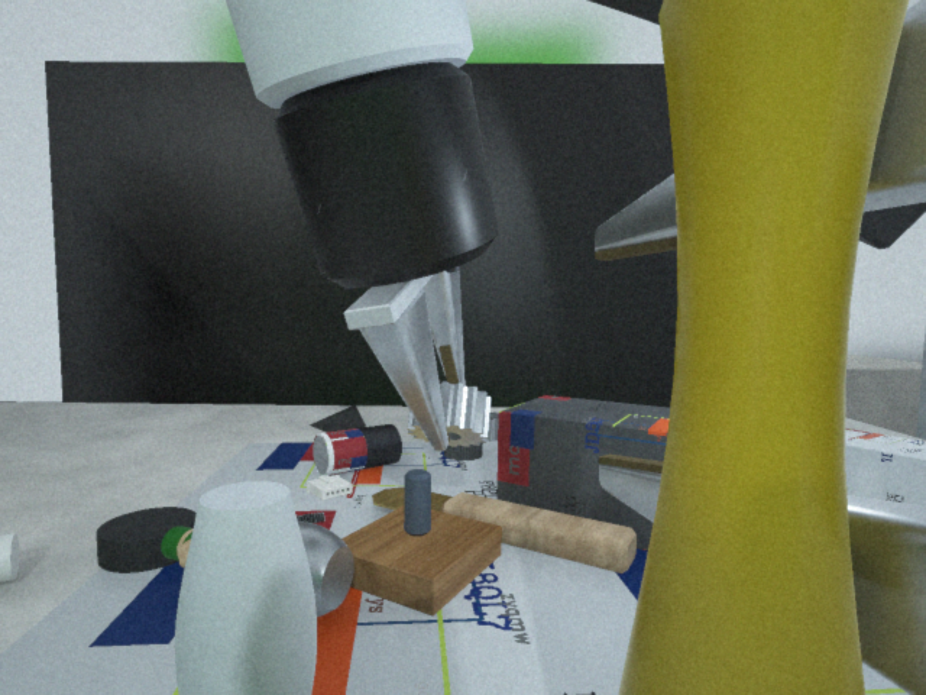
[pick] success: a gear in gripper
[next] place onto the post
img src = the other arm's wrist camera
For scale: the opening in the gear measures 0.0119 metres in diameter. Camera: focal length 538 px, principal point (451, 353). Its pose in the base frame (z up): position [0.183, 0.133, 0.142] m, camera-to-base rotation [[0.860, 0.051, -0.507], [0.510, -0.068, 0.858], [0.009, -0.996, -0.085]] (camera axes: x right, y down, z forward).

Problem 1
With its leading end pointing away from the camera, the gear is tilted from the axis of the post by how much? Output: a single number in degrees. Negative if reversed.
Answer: -29.0

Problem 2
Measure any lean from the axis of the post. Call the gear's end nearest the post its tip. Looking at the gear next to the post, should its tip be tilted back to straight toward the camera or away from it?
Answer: Its tip should be tilted back away from the camera.

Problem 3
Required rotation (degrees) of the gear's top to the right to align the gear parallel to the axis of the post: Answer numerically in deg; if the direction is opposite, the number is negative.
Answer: -6.4

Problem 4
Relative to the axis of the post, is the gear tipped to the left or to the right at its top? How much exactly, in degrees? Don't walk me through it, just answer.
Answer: 6.4° right

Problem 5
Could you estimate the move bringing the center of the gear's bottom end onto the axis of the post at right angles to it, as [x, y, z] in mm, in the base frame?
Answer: [-5.9, -12.6, 0.0]

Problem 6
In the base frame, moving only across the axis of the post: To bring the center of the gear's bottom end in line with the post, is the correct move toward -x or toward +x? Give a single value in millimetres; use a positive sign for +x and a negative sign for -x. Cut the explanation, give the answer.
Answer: -5.9

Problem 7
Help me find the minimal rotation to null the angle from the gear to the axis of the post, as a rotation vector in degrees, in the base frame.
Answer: [28, 10, 0]

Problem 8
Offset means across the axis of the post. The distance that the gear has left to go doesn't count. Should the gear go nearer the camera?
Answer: Yes

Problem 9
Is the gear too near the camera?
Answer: No
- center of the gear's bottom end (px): (447, 435)
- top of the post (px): (417, 471)
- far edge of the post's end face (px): (418, 469)
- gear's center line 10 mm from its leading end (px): (449, 412)
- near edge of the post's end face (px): (417, 474)
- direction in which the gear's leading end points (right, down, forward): [-0.10, 0.91, -0.41]
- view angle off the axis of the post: 72.7°
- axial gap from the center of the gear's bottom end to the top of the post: 12.7 mm
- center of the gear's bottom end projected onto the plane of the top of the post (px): (446, 466)
